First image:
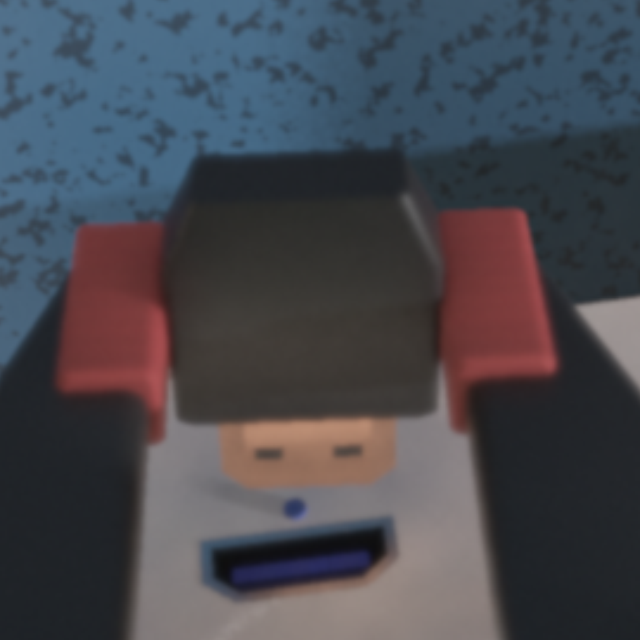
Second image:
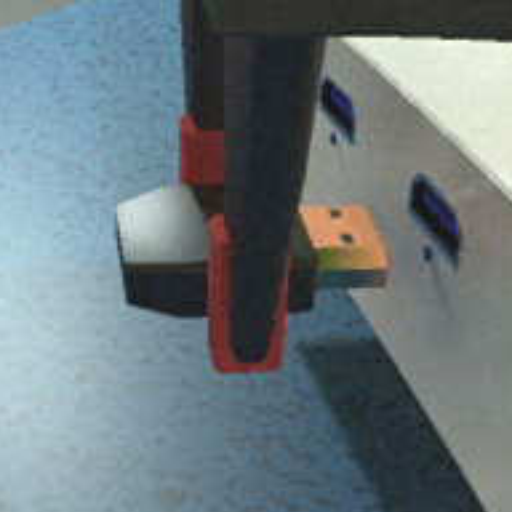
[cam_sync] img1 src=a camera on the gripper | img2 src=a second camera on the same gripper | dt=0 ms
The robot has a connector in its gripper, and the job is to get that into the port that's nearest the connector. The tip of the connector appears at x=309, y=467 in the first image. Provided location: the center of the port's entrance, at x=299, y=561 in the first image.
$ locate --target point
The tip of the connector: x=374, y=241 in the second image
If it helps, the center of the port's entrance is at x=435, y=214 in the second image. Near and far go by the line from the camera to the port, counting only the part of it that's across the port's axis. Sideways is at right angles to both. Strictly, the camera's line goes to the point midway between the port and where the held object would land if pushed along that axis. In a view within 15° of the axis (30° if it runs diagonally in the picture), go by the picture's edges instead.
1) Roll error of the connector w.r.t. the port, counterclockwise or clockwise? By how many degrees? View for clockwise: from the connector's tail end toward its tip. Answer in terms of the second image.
3 degrees clockwise
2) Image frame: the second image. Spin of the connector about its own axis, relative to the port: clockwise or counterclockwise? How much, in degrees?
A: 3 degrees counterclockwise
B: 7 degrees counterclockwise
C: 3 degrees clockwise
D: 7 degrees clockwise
C
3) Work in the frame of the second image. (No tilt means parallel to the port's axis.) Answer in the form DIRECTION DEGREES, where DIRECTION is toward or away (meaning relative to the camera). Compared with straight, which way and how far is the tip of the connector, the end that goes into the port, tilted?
toward 5
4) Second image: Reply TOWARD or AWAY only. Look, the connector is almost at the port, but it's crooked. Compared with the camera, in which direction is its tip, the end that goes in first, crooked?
TOWARD
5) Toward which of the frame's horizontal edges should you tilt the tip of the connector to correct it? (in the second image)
Toward the top edge
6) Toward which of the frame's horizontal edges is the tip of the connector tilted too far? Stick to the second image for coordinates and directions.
Toward the bottom edge
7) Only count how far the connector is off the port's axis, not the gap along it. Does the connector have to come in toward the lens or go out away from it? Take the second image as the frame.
in
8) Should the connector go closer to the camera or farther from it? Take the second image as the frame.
Closer
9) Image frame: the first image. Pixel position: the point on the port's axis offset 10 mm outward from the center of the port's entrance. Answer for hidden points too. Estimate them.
x=284, y=482
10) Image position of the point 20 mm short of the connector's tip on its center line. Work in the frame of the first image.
x=302, y=283
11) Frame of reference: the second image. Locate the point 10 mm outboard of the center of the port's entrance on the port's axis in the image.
x=354, y=218
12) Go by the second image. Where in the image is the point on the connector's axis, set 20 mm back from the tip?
x=207, y=247
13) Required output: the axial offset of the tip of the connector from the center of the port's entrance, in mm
6
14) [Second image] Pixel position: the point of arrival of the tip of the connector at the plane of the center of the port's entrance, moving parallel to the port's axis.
x=425, y=238
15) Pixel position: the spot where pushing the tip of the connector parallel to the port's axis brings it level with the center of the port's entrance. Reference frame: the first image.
x=317, y=517
